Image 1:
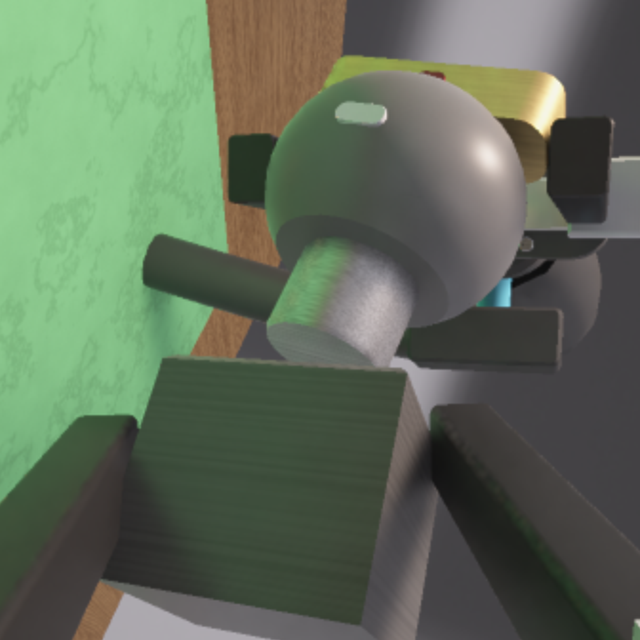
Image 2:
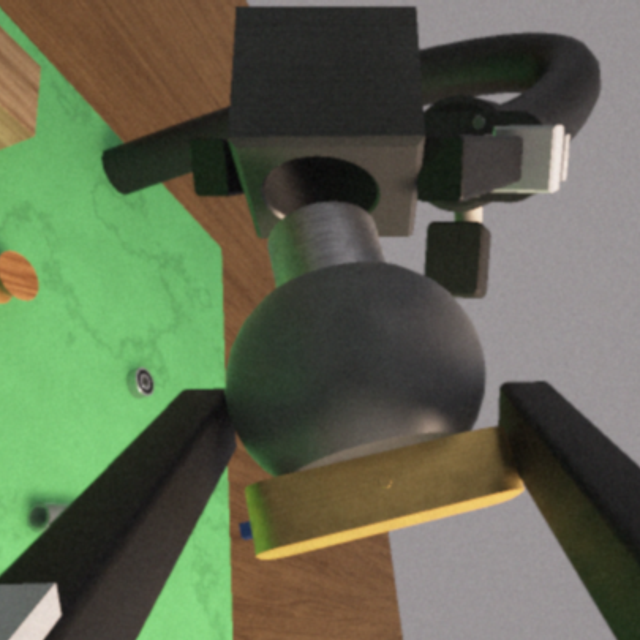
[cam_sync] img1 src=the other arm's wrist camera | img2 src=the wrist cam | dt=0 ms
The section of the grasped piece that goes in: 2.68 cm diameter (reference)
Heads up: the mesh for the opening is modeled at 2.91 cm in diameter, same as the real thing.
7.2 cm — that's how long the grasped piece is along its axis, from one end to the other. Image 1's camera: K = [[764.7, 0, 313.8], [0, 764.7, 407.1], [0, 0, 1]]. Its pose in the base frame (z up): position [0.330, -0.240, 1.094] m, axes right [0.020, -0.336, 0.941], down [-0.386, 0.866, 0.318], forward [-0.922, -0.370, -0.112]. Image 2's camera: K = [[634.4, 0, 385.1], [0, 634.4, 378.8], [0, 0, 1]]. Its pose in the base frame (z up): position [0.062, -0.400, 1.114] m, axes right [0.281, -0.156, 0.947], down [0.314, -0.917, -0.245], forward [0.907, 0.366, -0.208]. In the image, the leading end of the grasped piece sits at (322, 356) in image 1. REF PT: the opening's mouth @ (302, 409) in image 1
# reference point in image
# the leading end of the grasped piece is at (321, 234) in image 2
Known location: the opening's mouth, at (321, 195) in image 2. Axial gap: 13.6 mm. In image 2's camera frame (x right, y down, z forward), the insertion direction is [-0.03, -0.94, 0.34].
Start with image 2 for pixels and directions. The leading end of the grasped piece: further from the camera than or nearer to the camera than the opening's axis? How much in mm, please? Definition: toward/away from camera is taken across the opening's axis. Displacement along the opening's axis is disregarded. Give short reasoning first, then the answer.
Image 2: leading end at (321, 234), opening at (321, 195)
Image 1: leading end at (322, 356), opening at (302, 409)
Let g be the gap along the axis, d the offset away from image 2's camera, and s the offset to the right in image 2
s ≈ 0.0 mm
In image 2 it looks 9.1 mm out along the axis: 0.81 g + 0.59 d = 9.1
In image 1 it looks 1.5 mm across the axis (right is positive): -0.45 d + 0.89 s = 1.5
Solving: g = 13.7 mm, d = -3.3 mm
Answer: 3.3 mm nearer
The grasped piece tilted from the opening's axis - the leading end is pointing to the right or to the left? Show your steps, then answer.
Leading end at (321, 234)
50 mm back along its center line: (367, 425)
If it were straight, that would be at (320, 431)
The difference has a component of 47.3 px to the right
At about 4.56 px/mm, that's 47.3 / 4.56 = 10.4 mm
Its tail end leans asin(10.4 / 50) = 12° that way, so its leading end points to the left
Answer: Left
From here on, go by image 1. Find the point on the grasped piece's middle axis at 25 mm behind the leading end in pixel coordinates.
(368, 259)
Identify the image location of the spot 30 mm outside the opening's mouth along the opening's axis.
(333, 281)
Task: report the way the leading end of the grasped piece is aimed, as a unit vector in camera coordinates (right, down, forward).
[-0.40, 0.87, -0.30]
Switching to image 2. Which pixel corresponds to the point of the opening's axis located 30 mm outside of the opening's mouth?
(321, 300)
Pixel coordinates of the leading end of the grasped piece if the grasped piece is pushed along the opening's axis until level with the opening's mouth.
(321, 187)
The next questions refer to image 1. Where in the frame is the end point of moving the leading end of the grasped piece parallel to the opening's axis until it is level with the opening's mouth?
(308, 416)
